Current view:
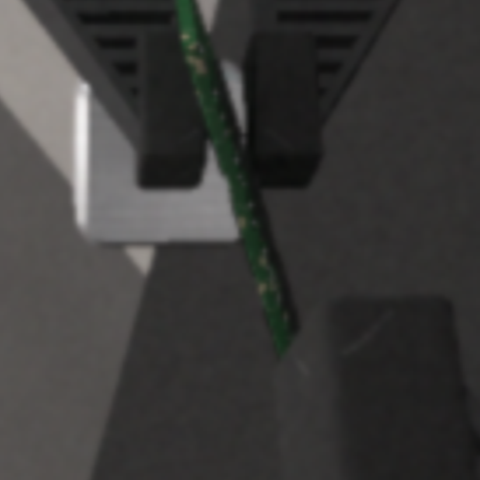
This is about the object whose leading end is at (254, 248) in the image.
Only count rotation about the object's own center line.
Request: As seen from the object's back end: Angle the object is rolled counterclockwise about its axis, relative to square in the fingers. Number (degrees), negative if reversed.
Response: -19
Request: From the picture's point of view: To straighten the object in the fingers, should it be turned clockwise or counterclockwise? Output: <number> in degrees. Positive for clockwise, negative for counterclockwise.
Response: +19
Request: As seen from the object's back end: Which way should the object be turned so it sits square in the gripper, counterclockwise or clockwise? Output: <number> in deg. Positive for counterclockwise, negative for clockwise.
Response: +19
